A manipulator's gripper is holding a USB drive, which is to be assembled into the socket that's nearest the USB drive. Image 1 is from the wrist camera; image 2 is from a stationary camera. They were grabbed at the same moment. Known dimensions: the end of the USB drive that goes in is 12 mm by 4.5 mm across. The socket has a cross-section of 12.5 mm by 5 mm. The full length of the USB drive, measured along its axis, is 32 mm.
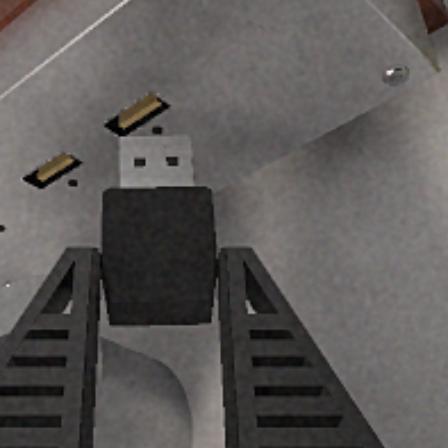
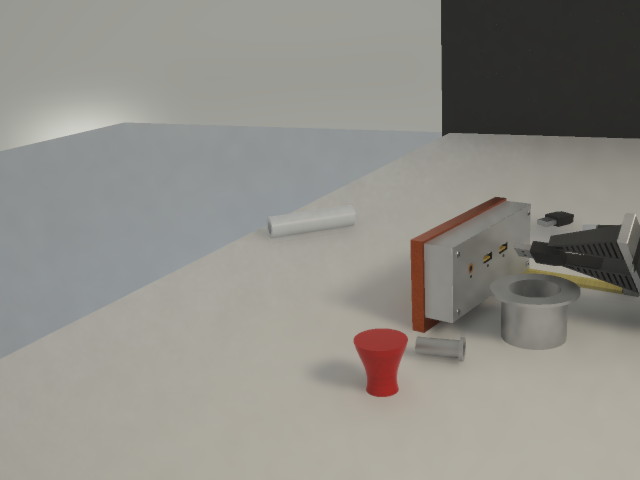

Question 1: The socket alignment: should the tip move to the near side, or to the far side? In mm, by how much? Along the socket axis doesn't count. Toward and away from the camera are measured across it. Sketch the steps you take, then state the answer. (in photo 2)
Photo 2: tip at [517, 249], socket at [503, 248]
Photo 1: tip at [155, 143], socket at [136, 115]
Let g be the gap along the axis, d the offset away from photo 2's camera, and s the offset downward in photo 2
s ≈ -0.6 mm
In photo 2 it looks 9.0 mm out along the axis: 0.92 g + 0.4 d = 9.0
In photo 1 it looks 3.3 mm across the axis (right is positive): 0.9 d + 0.44 s = 3.3
Solving: g = 8.1 mm, d = 4.0 mm
Final answer: near side, 4.0 mm
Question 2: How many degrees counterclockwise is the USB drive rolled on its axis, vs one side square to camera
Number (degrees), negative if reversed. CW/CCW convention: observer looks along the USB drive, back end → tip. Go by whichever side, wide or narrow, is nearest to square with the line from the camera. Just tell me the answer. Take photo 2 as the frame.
-25
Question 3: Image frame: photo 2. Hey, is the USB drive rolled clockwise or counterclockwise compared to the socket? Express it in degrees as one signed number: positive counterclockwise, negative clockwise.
-44
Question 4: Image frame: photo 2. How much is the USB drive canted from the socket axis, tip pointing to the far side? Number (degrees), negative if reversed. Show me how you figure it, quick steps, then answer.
Tip at [517, 249]
30 mm back along its center line: [561, 255]
If it were straight, that would be at [560, 256]
The difference has a component of 0.3 px to the far side
At about 0.55 px/mm, that's 0.3 / 0.55 = 0.5 mm
Its back end leans asin(0.5 / 30) = 1° that way, so its tip points to the near side
Final answer: -1
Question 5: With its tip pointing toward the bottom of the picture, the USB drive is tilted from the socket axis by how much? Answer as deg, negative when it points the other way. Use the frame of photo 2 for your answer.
0
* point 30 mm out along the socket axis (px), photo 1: [134, 263]
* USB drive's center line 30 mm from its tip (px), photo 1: [160, 303]
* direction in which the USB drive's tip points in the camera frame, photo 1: [-0.03, -0.76, 0.65]
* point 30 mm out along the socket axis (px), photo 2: [546, 254]
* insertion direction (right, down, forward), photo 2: [-0.79, -0.13, 0.59]
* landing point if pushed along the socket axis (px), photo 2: [505, 247]
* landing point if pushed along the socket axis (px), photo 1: [155, 107]
